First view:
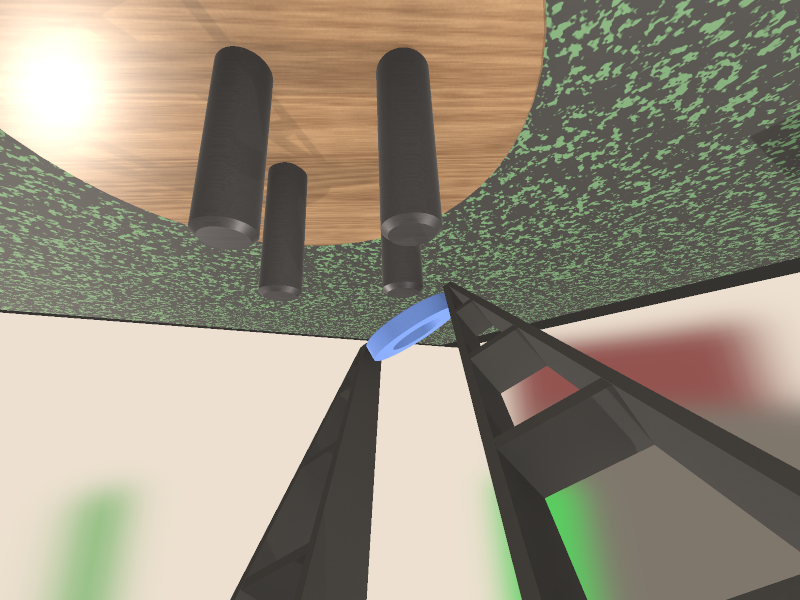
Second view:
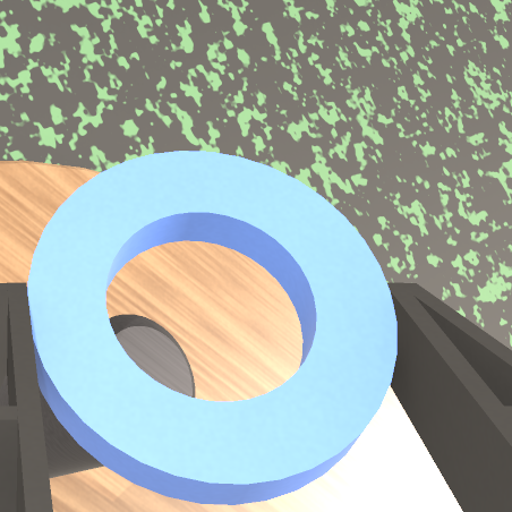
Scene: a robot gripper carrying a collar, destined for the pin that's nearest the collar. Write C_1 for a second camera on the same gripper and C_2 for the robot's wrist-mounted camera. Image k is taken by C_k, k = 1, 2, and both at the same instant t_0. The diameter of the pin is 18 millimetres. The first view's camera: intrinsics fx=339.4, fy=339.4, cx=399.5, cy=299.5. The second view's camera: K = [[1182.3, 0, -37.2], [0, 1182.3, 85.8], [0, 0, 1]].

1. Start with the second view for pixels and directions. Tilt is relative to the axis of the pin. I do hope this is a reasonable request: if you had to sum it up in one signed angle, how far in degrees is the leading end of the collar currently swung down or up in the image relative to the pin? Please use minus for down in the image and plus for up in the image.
-20°
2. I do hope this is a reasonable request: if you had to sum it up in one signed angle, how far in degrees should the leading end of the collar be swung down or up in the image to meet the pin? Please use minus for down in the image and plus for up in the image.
+20°
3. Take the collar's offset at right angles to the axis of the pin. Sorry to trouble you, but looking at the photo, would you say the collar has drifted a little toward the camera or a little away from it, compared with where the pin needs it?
away
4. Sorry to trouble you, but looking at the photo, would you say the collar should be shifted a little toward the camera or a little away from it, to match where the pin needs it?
toward
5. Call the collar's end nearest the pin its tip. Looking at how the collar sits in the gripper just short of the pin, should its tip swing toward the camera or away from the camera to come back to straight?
Its tip should swing 21° toward the camera.
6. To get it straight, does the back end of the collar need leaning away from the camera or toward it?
Away from the camera
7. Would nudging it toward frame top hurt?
Yes
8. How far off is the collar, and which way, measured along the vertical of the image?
4 mm toward the top
